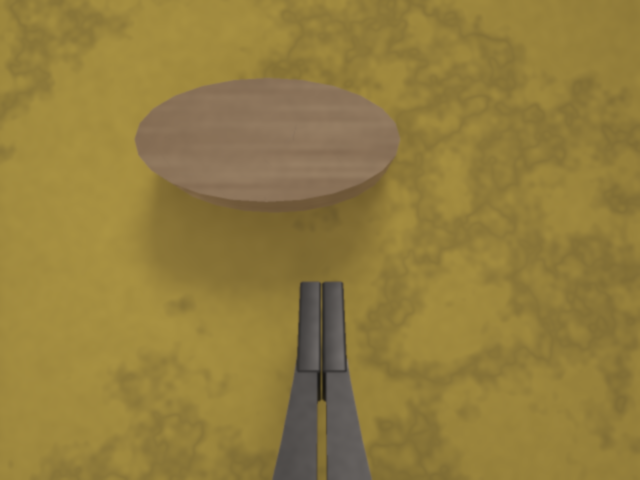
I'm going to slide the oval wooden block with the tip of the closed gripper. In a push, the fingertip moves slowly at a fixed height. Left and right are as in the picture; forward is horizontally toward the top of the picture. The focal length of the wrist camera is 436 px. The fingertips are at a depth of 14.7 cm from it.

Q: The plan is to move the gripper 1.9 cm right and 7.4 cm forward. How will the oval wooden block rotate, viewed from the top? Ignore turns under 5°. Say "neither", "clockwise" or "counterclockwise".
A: counterclockwise

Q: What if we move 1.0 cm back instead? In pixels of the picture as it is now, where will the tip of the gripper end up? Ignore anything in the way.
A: [321, 329]
